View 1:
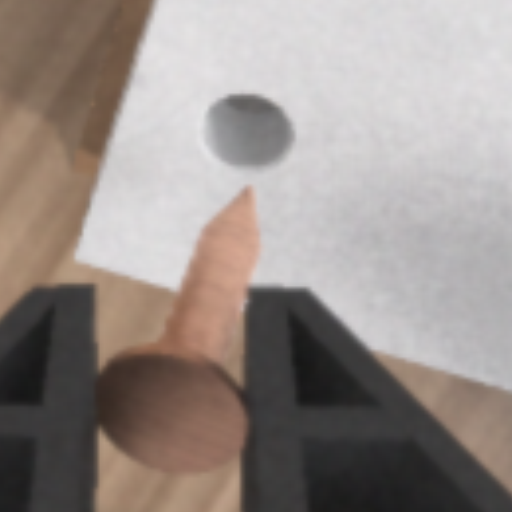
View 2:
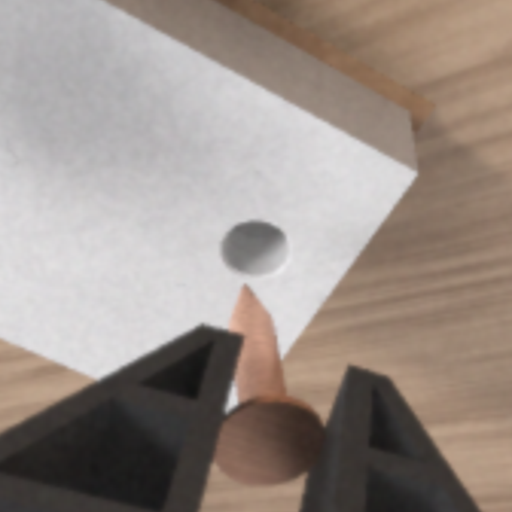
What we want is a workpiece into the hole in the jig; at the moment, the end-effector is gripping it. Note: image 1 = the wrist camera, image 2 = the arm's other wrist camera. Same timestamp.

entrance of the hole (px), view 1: (245, 133)
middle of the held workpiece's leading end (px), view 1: (249, 188)
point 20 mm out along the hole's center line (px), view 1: (222, 283)
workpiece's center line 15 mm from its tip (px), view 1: (207, 306)
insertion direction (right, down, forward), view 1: [0.11, -0.51, 0.85]
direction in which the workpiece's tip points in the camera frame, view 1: [0.23, -0.50, 0.83]
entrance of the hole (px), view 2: (256, 250)
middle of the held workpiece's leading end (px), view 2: (245, 286)
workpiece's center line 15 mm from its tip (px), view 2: (258, 369)
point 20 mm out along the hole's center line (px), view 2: (250, 352)
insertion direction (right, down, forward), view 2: [-0.12, -0.55, 0.83]
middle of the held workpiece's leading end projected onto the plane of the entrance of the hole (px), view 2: (247, 248)
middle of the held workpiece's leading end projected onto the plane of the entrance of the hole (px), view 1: (257, 134)

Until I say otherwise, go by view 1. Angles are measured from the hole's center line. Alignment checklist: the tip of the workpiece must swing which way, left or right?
left

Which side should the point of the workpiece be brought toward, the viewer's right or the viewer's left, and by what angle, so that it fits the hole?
The viewer's left, 7°

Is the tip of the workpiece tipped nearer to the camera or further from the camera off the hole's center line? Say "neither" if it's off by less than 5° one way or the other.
neither

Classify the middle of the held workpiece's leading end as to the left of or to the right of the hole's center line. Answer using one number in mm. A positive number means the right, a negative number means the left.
1.0
